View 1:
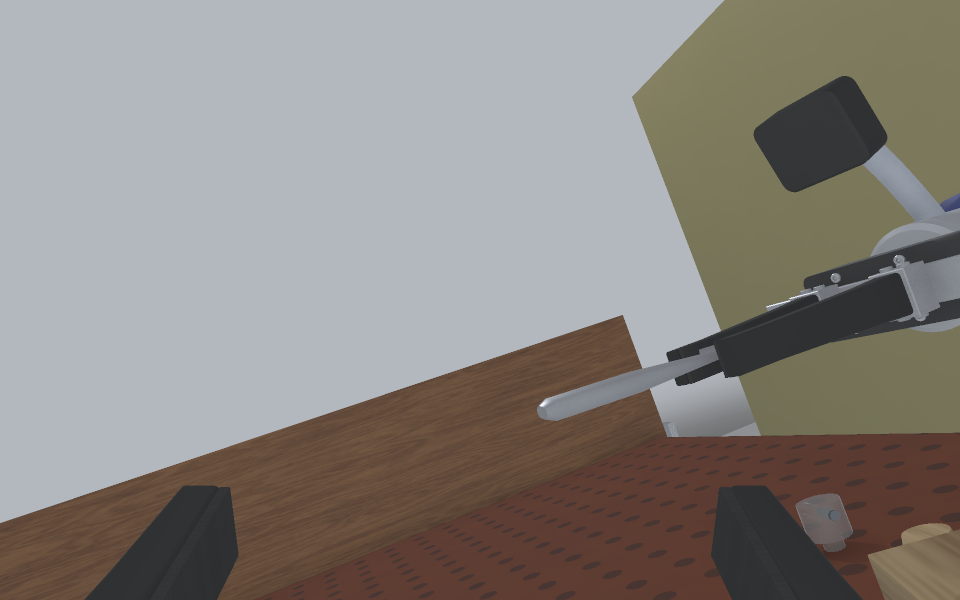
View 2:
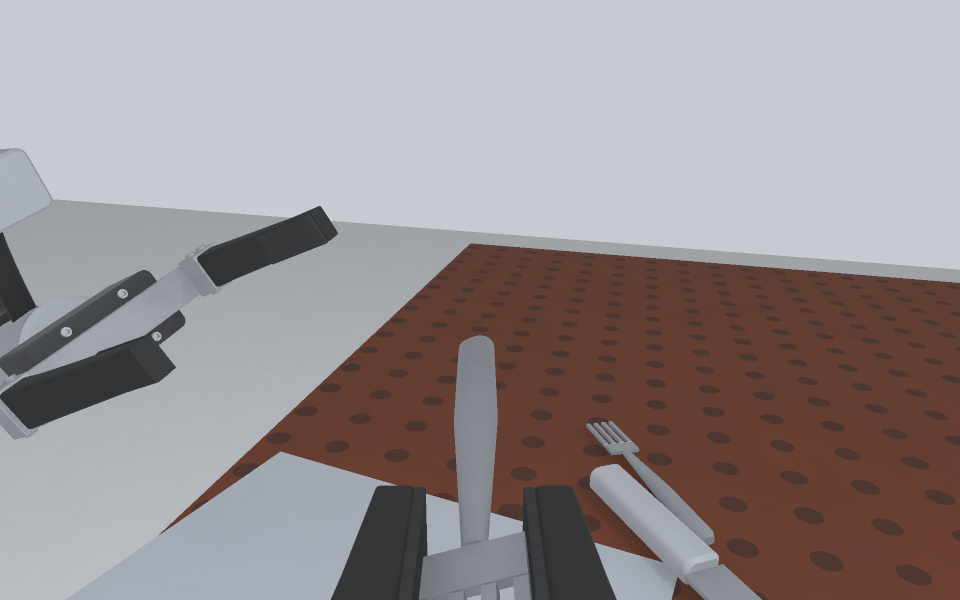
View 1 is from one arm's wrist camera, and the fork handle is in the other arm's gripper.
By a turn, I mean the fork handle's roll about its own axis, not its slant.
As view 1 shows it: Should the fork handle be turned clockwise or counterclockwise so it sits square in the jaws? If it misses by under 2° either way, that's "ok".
counterclockwise
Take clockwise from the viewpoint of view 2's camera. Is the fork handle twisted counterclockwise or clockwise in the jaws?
counterclockwise
